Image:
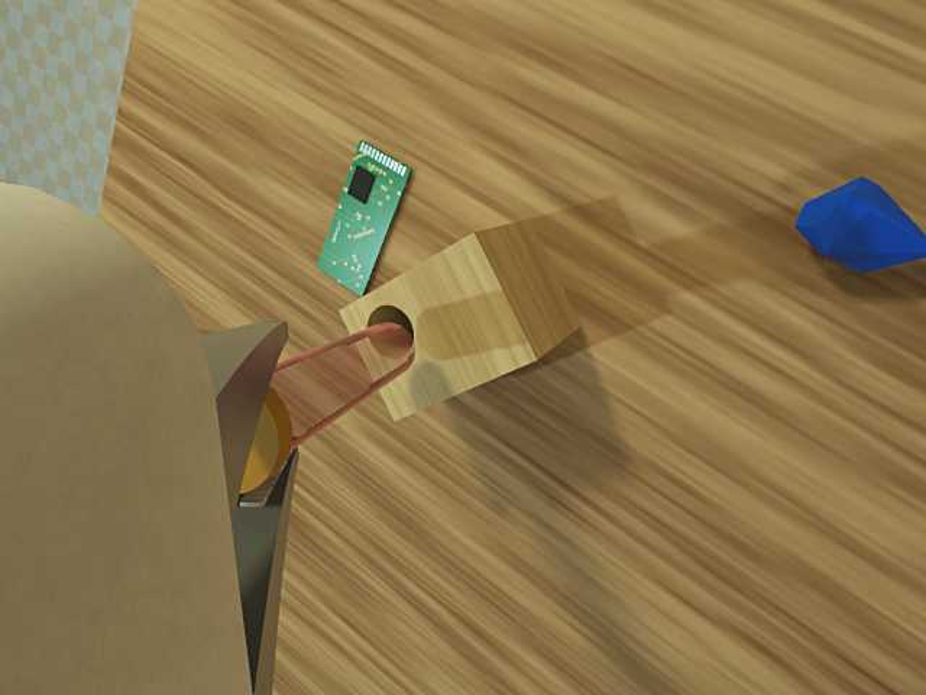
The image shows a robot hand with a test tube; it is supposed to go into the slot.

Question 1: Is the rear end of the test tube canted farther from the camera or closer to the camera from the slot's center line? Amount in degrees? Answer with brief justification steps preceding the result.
If it were straight, the test tube would be seen about 36° from end-on
It's seen about 20° from end-on
Its rear end leans 36 - 20 = 16° closer to the camera, so its leading end points farther from the camera
Answer: Closer, 16°

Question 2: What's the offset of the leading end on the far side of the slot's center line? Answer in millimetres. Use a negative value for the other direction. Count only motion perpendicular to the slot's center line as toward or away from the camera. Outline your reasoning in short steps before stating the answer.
Leading end at [389, 349], slot at [390, 332]
Gap along the axis ≈ 14.0 mm
Pushed straight in, it lands at [410, 339]
Its miss has a component of 15.6 px closer to the camera
Scale that way ≈ 2.32 px/mm
Offset = 15.6 / 2.32 = 6.7 mm
Answer: -6.7

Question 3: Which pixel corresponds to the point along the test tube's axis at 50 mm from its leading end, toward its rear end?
[331, 380]

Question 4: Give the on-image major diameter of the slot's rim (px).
55 px

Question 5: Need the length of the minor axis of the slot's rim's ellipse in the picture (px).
45 px

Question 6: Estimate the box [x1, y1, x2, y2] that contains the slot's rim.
[367, 304, 413, 358]

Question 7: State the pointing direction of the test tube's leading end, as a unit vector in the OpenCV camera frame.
[0.19, -0.16, 0.97]

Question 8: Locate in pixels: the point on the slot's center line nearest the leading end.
[367, 341]
